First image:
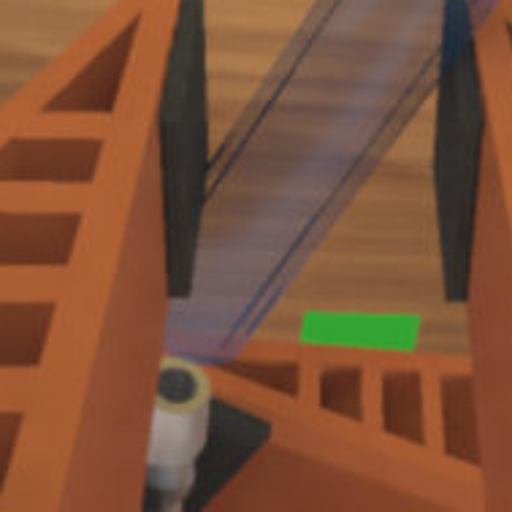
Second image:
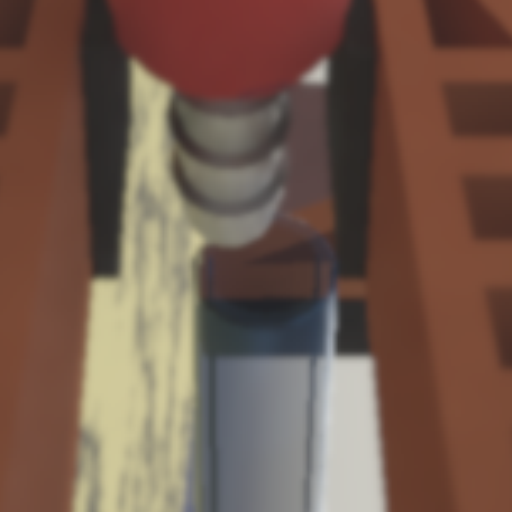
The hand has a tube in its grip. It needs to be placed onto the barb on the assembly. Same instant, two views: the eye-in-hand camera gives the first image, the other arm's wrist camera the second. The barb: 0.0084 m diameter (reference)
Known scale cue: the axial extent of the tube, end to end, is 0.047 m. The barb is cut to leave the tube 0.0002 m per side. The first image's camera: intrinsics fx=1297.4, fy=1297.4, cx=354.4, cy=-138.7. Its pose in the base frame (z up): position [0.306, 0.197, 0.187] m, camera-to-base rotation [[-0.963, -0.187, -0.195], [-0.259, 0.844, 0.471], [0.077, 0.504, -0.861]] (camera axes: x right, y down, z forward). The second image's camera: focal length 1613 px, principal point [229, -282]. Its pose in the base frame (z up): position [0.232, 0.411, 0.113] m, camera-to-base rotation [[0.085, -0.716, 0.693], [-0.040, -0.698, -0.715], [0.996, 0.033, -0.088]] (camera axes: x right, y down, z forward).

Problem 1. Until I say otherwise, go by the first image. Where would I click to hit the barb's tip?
[176, 385]

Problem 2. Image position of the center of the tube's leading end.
[187, 311]

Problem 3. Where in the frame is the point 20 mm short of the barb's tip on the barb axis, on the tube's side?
[220, 230]

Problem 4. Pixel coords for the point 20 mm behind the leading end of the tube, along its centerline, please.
[295, 157]

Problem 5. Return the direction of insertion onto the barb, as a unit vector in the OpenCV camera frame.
[-0.26, 0.86, 0.44]

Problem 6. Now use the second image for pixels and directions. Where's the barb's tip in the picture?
[229, 203]

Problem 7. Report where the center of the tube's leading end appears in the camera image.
[264, 266]

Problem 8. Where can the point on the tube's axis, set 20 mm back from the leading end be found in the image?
[261, 428]

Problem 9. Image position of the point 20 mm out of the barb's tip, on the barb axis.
[230, 321]

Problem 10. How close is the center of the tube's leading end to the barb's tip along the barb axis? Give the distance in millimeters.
12.5 mm

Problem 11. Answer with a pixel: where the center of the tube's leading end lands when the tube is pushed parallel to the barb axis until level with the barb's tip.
[266, 189]

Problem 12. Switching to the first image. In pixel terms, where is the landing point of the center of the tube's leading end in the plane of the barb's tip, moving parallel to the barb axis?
[161, 406]

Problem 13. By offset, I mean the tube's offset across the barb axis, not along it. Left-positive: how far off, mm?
0.8 mm

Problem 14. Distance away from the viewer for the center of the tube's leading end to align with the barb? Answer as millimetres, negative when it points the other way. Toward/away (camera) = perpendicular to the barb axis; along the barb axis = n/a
+2.8

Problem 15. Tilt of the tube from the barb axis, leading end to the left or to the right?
Left

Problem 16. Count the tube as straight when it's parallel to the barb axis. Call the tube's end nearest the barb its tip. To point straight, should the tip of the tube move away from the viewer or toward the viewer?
away

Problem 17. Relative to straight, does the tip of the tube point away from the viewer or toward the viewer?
toward

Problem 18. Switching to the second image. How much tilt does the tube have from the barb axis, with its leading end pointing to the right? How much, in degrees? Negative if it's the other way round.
0
